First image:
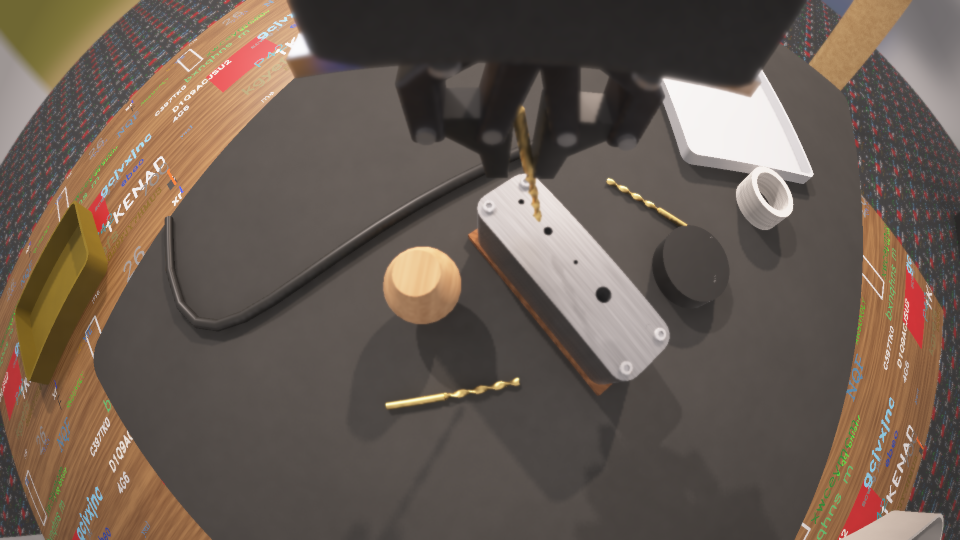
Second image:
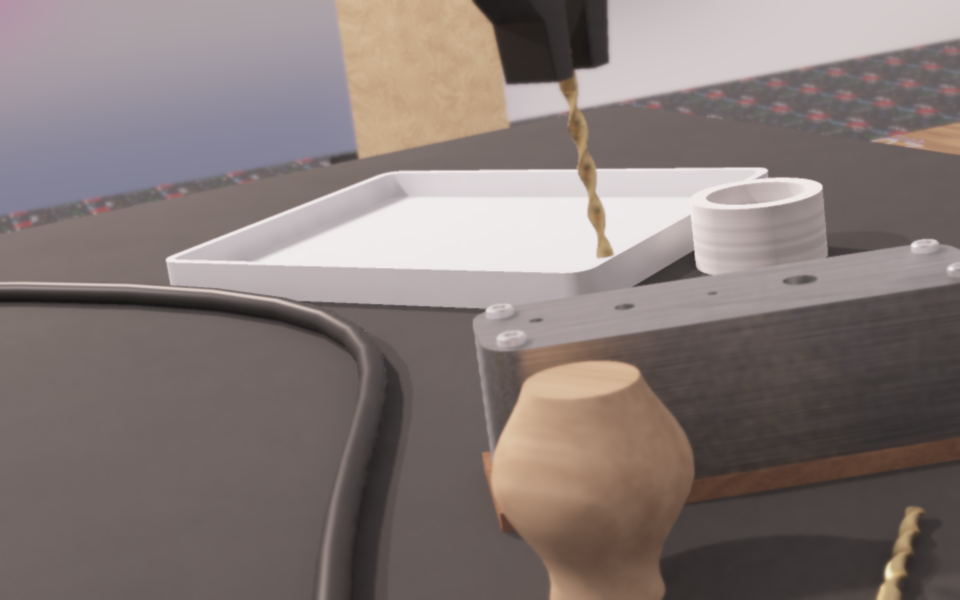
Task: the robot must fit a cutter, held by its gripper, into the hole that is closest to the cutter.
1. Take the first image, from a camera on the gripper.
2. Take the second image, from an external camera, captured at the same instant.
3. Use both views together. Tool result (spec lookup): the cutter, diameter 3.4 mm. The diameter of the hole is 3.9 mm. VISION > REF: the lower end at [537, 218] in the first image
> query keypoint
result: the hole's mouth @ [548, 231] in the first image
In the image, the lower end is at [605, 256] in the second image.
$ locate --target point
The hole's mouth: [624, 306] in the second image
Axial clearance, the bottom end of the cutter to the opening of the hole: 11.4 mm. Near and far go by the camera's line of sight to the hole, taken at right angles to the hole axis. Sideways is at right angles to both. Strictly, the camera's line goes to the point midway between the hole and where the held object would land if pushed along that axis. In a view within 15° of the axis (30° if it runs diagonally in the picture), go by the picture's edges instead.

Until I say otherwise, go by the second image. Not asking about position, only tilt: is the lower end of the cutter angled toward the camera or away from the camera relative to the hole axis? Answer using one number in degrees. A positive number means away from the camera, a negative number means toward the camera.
11

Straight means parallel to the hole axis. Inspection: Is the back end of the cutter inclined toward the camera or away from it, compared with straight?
The back end is inclined 11° toward the camera.
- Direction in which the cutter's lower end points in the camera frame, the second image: [0.22, 0.88, 0.43]
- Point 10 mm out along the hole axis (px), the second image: [618, 255]
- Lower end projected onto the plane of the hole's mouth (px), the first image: [533, 231]

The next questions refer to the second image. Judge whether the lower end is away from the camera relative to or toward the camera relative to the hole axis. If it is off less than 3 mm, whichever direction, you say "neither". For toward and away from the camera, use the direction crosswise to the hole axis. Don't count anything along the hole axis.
Toward

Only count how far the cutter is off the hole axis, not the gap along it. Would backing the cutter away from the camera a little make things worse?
No
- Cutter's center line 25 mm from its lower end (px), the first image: [531, 183]

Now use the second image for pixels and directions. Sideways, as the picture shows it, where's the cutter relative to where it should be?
Too far left

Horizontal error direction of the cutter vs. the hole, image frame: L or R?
L
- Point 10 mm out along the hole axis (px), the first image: [552, 219]
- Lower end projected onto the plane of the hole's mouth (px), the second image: [612, 316]
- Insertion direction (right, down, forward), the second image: [0.13, 0.96, 0.25]
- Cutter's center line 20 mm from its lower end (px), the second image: [583, 156]

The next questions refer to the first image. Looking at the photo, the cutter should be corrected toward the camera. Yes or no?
No

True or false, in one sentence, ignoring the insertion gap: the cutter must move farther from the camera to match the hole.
True, it must move farther from the camera.

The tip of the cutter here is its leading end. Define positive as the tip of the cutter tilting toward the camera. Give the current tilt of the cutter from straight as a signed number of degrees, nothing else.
-6

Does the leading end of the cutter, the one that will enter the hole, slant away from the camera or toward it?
away
